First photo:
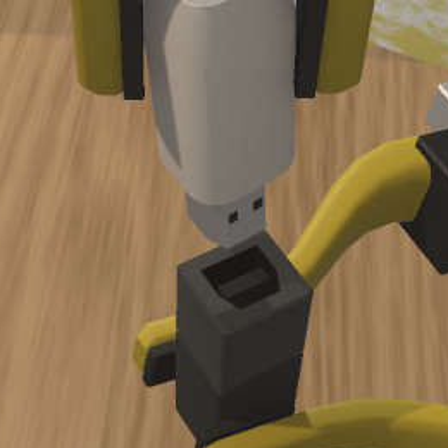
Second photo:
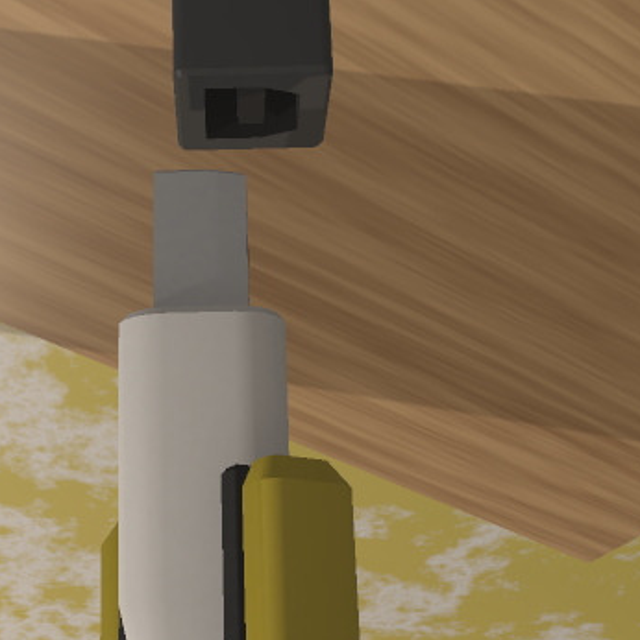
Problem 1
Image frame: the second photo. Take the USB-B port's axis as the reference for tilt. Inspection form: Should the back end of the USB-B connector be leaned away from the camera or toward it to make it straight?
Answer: The back end should be leaned 5° toward the camera.
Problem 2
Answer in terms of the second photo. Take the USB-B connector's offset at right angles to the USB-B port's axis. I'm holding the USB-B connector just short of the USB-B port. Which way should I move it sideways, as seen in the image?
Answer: Right.
